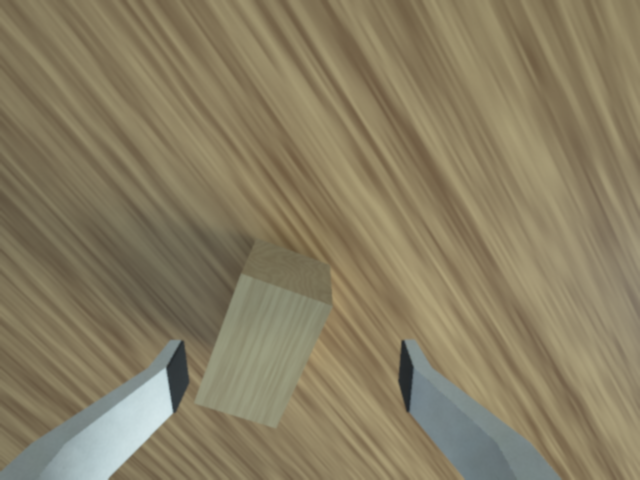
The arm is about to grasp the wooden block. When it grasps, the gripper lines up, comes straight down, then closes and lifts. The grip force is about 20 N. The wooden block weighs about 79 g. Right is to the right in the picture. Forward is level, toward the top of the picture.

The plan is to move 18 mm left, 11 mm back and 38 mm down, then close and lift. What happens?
It's held firmly, and lifts cleanly.

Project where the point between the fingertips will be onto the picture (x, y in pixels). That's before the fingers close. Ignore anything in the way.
(262, 332)
